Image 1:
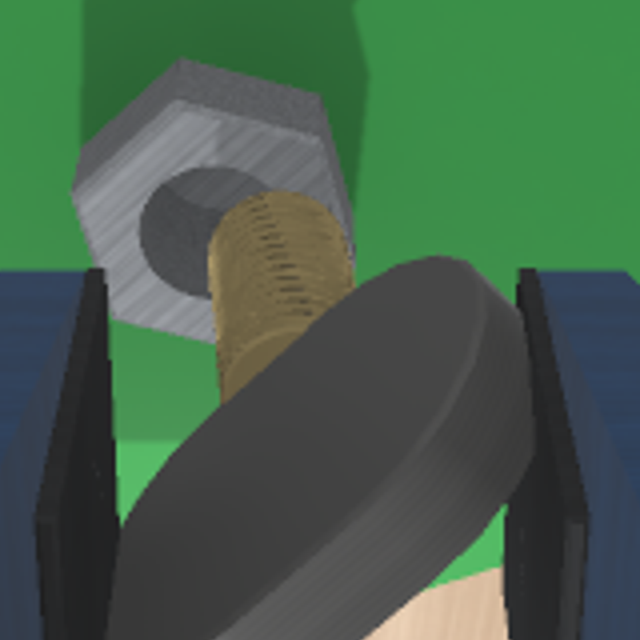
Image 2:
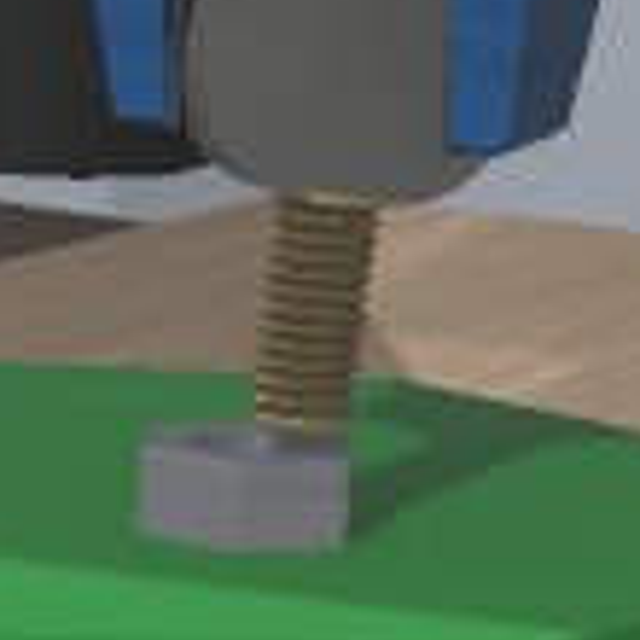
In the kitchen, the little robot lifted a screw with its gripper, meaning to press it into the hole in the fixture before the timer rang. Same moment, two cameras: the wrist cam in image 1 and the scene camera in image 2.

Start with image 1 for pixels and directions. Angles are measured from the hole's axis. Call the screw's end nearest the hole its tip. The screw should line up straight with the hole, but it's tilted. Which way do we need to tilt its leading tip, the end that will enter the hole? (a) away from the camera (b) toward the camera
b

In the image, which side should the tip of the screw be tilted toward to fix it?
Right

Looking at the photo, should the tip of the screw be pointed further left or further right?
It should be pointed further right.

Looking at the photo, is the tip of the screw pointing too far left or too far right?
It's pointing too far left.

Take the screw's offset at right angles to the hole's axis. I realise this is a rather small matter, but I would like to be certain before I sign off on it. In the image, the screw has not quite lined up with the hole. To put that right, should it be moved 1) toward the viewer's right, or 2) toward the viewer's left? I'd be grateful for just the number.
2
